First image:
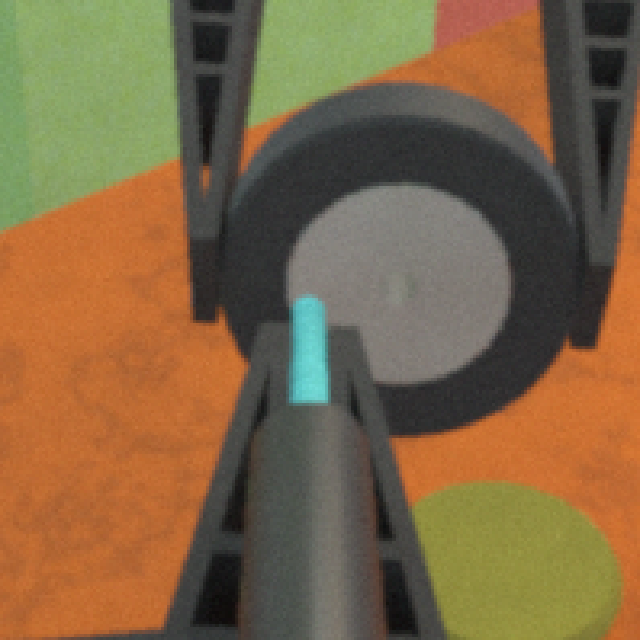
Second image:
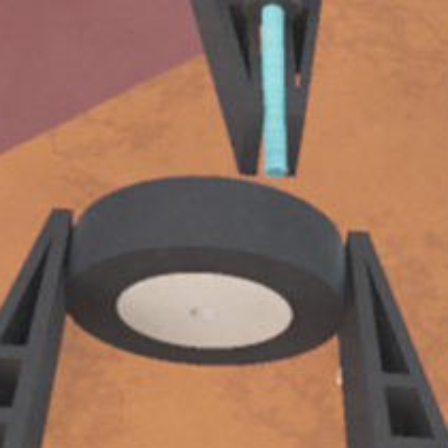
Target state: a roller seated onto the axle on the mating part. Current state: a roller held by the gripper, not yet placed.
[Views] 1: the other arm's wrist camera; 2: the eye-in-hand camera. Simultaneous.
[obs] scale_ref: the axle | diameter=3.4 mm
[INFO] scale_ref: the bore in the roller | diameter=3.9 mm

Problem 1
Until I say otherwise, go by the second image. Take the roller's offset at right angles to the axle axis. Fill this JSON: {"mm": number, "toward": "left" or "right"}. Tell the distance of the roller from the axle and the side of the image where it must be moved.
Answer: {"mm": 10.1, "toward": "right"}

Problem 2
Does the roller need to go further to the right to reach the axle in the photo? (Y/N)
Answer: Y

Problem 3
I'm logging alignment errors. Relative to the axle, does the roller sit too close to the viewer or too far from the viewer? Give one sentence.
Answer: It sits too far from the viewer.

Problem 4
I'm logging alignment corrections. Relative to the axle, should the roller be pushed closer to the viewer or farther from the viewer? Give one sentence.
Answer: It should be pushed closer to the viewer.

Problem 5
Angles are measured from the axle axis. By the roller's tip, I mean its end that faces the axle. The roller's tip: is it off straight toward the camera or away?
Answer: Away, by 6°.

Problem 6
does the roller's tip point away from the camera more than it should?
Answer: yes

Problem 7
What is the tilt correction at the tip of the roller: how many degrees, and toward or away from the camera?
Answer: 6° toward the camera

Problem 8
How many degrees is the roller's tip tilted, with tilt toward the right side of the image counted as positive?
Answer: 2°

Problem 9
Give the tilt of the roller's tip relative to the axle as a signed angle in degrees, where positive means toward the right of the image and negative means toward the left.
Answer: +2°
